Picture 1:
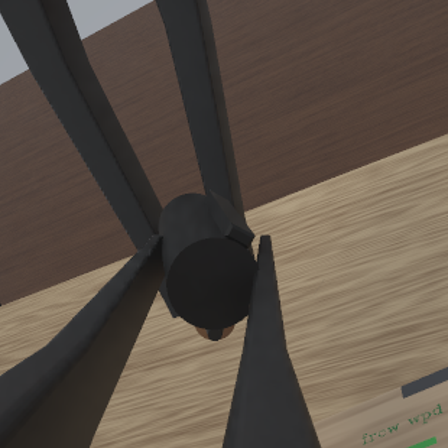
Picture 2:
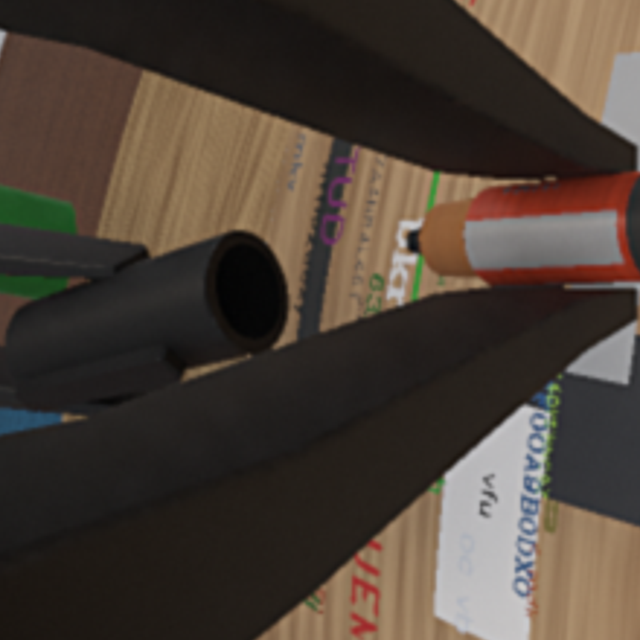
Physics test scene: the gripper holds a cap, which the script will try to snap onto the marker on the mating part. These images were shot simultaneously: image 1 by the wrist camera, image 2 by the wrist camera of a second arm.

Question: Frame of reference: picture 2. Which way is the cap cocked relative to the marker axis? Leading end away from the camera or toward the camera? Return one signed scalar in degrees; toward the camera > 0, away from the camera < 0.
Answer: -8.9

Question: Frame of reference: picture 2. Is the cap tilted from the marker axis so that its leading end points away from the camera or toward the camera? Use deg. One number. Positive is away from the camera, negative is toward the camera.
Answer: +8.9

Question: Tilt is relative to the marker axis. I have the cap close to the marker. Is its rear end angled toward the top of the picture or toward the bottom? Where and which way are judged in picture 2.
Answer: Bottom

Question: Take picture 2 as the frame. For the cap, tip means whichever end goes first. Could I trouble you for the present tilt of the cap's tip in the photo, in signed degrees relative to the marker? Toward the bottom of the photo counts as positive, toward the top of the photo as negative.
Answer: -8.7°

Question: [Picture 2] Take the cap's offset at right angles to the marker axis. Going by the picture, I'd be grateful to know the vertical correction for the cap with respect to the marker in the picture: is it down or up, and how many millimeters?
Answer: Up, 5.4 mm

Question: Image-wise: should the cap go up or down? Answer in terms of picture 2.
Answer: Up

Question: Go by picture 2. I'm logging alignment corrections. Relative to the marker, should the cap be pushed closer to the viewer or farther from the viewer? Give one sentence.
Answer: It should be pushed farther from the viewer.

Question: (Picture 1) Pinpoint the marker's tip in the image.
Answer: (214, 335)

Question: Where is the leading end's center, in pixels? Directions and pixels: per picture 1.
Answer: (192, 226)

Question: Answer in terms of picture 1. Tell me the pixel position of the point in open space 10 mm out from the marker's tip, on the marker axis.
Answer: (215, 356)

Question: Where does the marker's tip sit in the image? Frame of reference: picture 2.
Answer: (413, 241)

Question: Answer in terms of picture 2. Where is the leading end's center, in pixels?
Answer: (249, 291)

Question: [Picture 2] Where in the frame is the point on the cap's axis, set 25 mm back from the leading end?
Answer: (137, 322)

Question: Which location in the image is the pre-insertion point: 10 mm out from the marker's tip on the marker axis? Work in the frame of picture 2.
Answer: (368, 244)

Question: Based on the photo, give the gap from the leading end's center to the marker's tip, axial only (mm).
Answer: 1.7

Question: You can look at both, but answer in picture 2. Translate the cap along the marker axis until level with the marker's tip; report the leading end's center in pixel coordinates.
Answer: (256, 291)

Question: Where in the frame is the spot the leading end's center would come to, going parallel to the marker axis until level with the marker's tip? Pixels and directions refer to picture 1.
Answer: (192, 223)

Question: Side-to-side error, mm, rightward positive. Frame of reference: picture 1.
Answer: -5.6 mm

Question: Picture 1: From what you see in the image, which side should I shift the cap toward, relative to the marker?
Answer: The right
